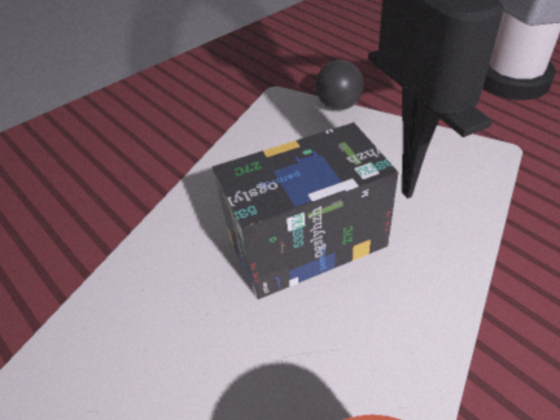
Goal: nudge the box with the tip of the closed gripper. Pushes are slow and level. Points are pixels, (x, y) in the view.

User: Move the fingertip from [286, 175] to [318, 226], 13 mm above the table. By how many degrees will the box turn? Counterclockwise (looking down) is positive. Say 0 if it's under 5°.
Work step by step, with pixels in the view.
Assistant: In the view, it goes mostly down.
The center of mass is at [306, 209]. Projected to the push's height, it's at [308, 233].
The push's line passes right of the center of mass.
Pushing down, right of the center of mass, turns it clockwise.
Answer: -20
